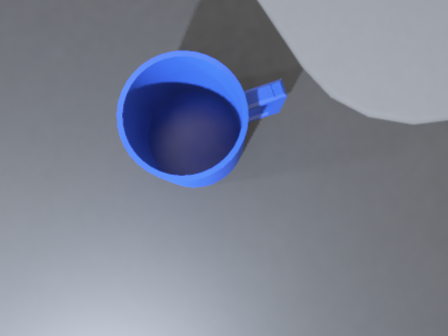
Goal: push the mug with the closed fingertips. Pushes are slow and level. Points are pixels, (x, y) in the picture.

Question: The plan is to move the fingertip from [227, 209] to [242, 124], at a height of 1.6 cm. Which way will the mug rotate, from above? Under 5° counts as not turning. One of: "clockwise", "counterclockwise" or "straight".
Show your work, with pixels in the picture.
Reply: In the picture, it goes mostly up.
The center of mass is at [198, 127]. Projected to the push's height, it's at [199, 131].
The push's line passes right of the center of mass.
Pushing up, right of the center of mass, turns it counterclockwise.
Answer: counterclockwise
